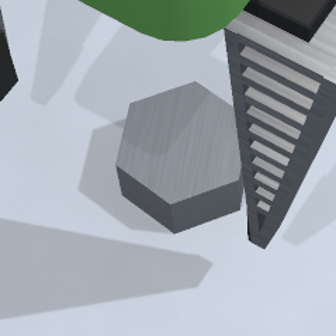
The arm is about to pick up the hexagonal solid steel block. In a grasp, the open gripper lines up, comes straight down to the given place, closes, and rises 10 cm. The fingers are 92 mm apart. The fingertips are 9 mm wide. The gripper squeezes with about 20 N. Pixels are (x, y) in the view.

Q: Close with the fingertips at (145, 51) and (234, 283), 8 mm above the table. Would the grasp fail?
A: No.
